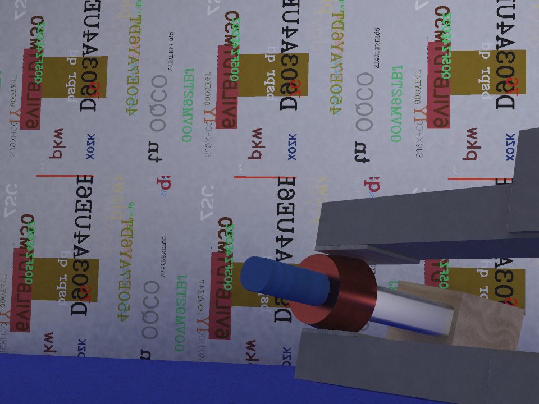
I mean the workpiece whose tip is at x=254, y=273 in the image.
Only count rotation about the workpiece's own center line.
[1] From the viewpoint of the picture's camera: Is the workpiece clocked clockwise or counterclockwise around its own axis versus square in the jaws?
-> Clockwise
